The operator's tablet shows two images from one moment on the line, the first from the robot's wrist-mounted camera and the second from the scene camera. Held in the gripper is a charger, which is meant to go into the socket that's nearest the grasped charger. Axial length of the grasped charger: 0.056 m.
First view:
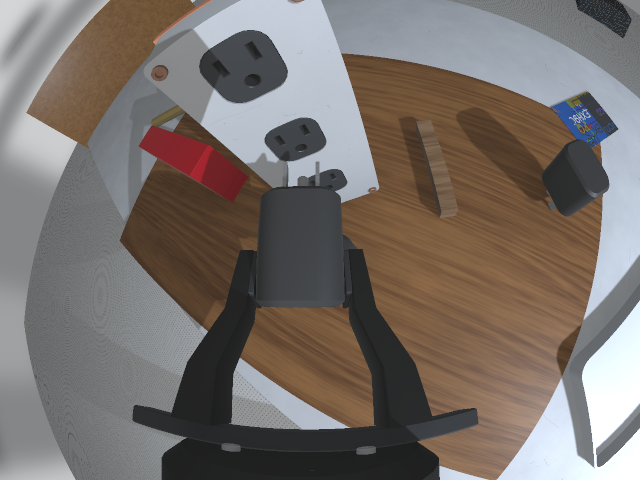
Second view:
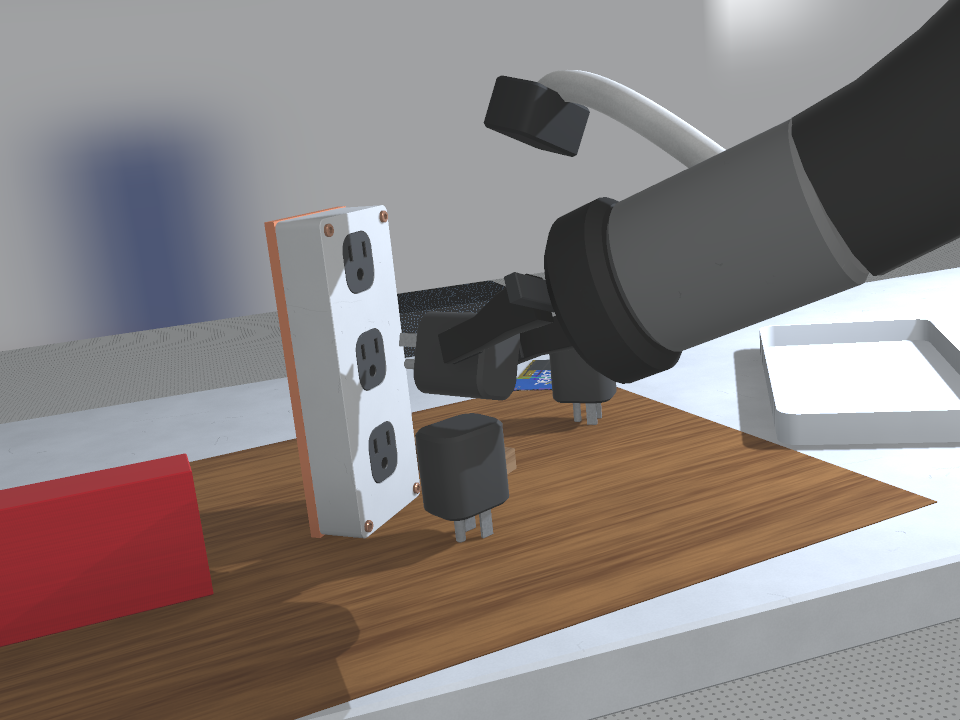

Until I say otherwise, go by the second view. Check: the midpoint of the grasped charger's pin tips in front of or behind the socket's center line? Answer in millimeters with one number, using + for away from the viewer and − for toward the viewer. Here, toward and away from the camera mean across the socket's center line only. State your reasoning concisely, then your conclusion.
The second view: tip at [407, 351], socket at [371, 359]
The first view: tip at [302, 171], socket at [296, 141]
Let g be the gap along the axis, d the offset away from the second view's camera, and s the offset downward in the second view
s ≈ -3.9 mm
In the second view it looks 17.2 mm out along the axis: 0.86 g + 0.51 d = 17.2
In the first view it looks -0.7 mm across the axis (right is positive): 1.0 d - 0.01 s = -0.7
Solving: g = 20.4 mm, d = -0.7 mm
Answer: -0.7
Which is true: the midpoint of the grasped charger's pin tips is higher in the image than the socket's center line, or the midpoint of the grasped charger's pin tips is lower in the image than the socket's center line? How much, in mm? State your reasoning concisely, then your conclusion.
Tip at [407, 351], socket at [371, 359]
Gap along the axis ≈ 20.5 mm
Pushed straight in, it lands at [370, 351]
Its miss has a component of 8.1 px toward the top of the picture
Scale that way ≈ 2.05 px/mm
Offset = 8.1 / 2.05 = 4.0 mm
Answer: higher, 4.0 mm
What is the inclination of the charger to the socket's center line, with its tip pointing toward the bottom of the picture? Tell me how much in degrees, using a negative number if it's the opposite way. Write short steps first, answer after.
Tip at [407, 351]
50 mm back along its center line: [491, 356]
If it were straight, that would be at [503, 351]
The difference has a component of 5.1 px toward the bottom of the picture
At about 2.21 px/mm, that's 5.1 / 2.21 = 2.3 mm
Its back end leans asin(2.3 / 50) = 3° that way, so its tip points toward the top of the picture
Answer: -3
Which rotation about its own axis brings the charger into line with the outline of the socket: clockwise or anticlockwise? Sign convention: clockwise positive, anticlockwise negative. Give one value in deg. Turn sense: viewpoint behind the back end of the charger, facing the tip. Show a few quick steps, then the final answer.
Across its tip, its midline runs from [406, 368] to [409, 334]
Matched to the socket, that would run from [409, 368] to [405, 334]
So it's rolled about 19° clockwise
Answer: -19
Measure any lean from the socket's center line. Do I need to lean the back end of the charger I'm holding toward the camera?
No.
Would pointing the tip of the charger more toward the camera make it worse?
No
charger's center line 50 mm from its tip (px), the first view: [301, 292]
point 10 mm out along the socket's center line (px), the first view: [300, 157]
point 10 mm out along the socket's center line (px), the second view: [389, 359]
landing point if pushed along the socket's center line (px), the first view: [293, 136]
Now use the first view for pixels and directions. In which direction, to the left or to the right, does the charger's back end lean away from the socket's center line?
left
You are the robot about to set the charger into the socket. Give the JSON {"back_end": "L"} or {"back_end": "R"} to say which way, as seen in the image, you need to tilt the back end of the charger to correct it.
{"back_end": "R"}
